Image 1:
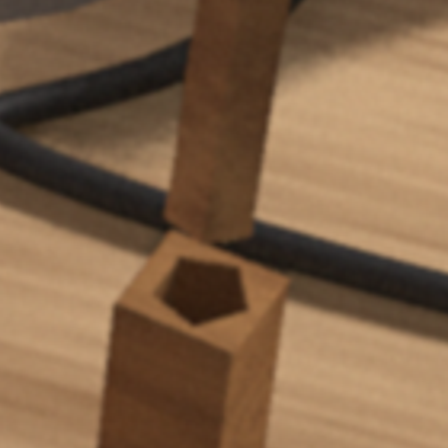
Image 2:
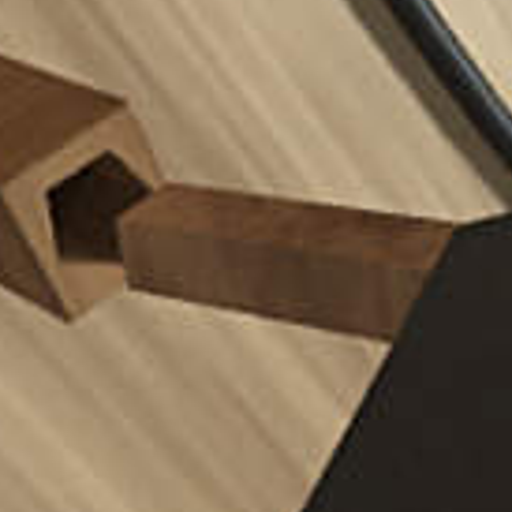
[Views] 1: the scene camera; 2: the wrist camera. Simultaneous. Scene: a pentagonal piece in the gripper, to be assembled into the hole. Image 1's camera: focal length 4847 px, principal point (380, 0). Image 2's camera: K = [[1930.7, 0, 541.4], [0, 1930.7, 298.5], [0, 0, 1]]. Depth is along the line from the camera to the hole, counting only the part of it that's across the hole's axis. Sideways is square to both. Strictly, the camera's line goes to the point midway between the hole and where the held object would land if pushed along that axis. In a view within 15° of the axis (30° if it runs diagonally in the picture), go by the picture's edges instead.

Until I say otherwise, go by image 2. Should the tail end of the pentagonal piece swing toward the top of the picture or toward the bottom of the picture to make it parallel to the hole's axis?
Down
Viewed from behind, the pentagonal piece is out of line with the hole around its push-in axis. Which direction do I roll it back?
Counterclockwise
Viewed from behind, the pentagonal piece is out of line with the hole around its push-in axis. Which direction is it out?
Clockwise
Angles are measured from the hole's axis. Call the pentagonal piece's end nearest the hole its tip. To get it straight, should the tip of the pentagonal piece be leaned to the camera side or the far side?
Lean it 3.3° to the far side.
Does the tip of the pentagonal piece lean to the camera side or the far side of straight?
It leans to the camera side, by 3.3°.
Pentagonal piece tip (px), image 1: (210, 221)
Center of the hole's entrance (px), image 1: (201, 290)
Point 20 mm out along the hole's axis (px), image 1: (214, 186)
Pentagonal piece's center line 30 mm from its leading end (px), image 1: (239, 38)
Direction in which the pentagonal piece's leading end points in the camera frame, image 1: [-0.15, 0.84, 0.52]
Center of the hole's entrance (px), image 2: (100, 214)
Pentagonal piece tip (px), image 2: (160, 242)
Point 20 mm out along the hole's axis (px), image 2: (192, 256)
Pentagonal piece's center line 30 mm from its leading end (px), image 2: (350, 275)
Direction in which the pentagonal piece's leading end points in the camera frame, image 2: [-0.74, -0.13, 0.66]
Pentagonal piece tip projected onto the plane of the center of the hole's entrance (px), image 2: (99, 214)
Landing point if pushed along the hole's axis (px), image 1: (201, 290)
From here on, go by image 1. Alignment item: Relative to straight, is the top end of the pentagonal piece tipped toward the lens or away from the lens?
The top end is tipped 9.5° away from the lens.
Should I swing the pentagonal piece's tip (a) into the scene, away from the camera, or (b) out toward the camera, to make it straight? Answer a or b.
a
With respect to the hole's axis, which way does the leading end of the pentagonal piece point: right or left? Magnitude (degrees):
Left, 1.4°
